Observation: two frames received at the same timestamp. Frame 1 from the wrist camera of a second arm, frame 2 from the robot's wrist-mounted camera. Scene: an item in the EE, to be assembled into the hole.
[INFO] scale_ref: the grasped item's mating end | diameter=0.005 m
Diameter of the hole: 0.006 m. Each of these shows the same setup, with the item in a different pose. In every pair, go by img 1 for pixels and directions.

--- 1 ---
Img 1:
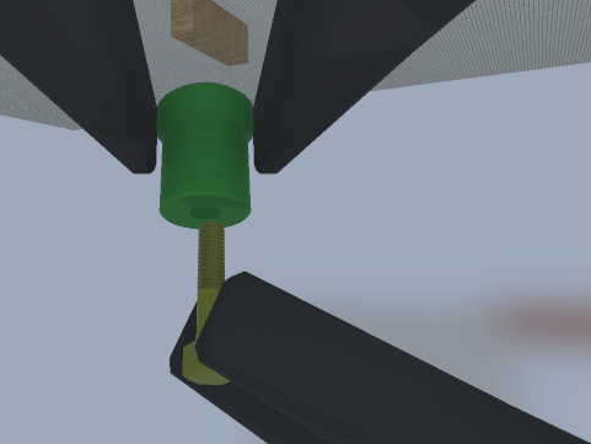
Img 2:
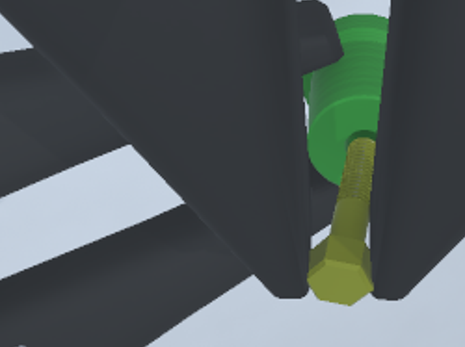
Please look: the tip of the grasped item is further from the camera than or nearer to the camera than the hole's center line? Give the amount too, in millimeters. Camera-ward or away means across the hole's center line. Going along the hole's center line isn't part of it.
0 mm
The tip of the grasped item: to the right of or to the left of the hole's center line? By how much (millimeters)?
Right, 1 mm
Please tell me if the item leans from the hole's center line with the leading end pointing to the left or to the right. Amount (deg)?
Right, 1 degree
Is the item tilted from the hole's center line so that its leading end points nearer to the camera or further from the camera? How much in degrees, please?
Further, 9 degrees
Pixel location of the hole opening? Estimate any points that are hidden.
x=205, y=213

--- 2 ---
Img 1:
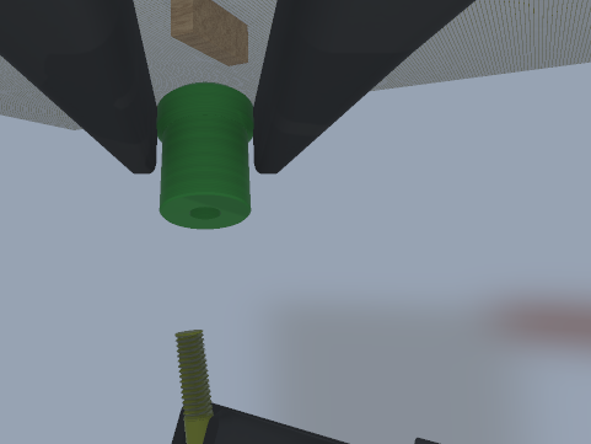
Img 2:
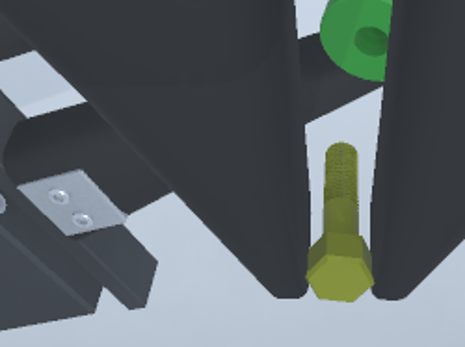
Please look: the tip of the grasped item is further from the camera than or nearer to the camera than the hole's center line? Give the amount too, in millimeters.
Nearer, 1 mm
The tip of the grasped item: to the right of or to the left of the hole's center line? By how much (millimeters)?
Left, 3 mm
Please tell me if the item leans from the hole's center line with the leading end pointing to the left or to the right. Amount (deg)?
Left, 8 degrees
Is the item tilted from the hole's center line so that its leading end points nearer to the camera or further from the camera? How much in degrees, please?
Nearer, 16 degrees
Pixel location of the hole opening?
x=205, y=213

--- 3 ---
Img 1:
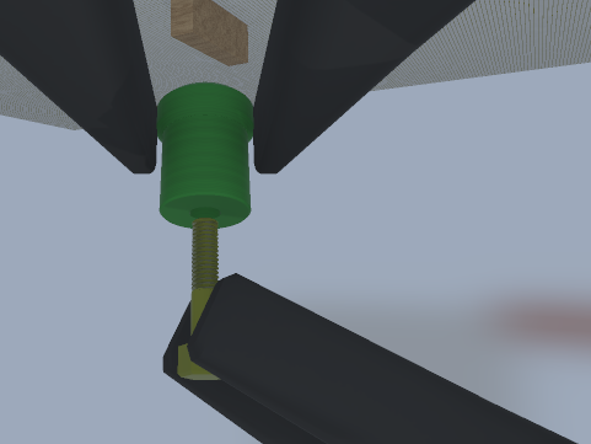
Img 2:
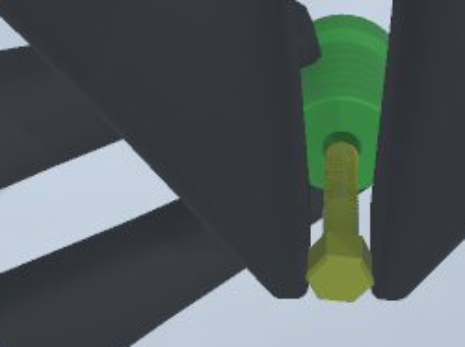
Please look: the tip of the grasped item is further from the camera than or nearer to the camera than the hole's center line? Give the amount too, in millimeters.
0 mm
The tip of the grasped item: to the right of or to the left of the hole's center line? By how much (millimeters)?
0 mm
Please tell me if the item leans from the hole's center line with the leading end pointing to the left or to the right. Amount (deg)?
0 degrees
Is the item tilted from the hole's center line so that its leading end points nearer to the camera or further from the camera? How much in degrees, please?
0 degrees
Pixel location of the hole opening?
x=205, y=213

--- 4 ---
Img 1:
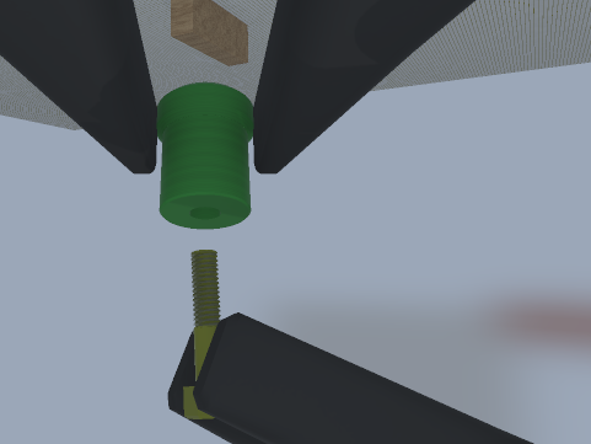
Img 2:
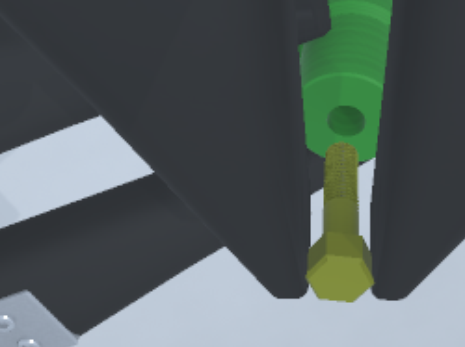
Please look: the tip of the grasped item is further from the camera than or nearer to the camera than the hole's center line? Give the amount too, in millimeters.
0 mm
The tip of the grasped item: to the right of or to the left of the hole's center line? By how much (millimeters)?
0 mm
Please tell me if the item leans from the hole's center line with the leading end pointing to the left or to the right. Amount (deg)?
Left, 3 degrees
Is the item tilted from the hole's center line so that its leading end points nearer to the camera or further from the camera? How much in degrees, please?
Nearer, 6 degrees
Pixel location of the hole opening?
x=205, y=213

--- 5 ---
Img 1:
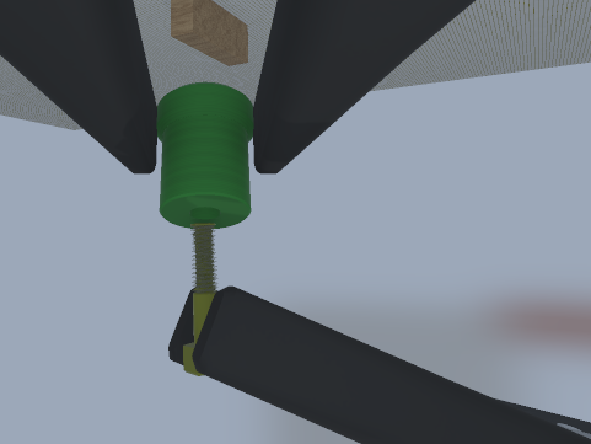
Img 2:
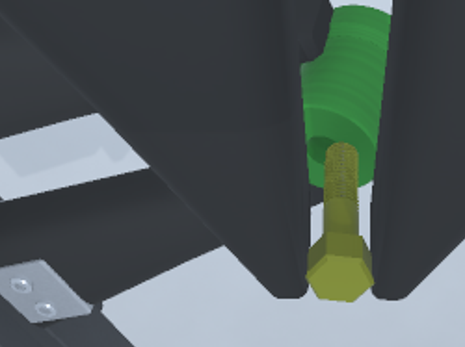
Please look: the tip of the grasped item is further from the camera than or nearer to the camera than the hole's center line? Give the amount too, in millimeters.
Further, 3 mm
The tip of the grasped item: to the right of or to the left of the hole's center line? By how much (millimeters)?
0 mm
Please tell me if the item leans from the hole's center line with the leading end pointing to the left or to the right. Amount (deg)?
Left, 2 degrees
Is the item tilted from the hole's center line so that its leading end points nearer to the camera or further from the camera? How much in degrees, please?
Nearer, 19 degrees
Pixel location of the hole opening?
x=205, y=213

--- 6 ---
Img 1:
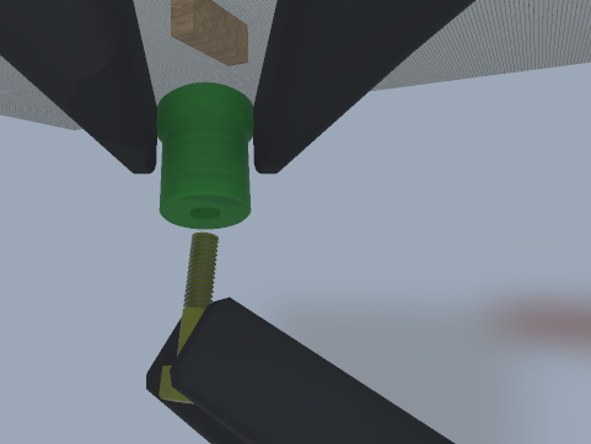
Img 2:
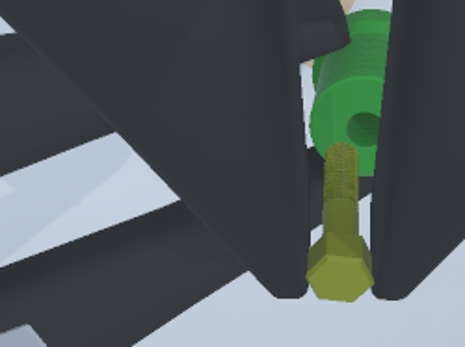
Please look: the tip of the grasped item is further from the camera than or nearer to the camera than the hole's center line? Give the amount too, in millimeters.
Nearer, 3 mm
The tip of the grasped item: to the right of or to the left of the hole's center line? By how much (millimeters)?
0 mm
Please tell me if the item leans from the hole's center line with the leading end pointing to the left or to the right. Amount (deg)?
Right, 6 degrees
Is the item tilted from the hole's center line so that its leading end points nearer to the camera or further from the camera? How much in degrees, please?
Nearer, 2 degrees
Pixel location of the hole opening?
x=205, y=213
